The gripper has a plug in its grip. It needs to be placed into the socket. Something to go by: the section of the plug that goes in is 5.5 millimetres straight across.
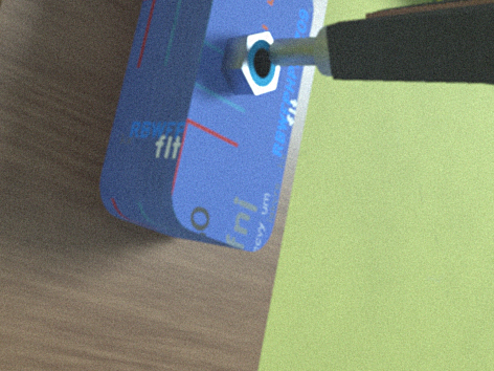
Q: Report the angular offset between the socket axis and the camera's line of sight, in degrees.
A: 56

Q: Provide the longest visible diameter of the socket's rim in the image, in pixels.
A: 31

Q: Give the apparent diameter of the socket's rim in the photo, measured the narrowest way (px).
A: 18

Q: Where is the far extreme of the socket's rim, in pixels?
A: [271, 62]

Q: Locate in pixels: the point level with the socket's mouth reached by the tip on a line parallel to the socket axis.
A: [272, 52]

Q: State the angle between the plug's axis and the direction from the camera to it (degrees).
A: 57

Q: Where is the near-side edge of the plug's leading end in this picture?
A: [267, 53]

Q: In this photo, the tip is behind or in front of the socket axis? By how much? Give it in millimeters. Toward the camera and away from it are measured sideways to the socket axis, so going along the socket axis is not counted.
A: 3.6 mm behind

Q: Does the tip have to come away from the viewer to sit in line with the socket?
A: No

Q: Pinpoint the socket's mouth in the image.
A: [262, 63]

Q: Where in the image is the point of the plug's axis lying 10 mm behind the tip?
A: [322, 50]

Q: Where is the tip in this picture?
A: [273, 52]

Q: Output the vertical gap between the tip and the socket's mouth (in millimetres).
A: 0.2

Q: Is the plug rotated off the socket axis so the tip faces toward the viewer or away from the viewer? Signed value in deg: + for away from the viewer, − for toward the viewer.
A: 0

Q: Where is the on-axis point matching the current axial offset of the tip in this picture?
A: [263, 63]
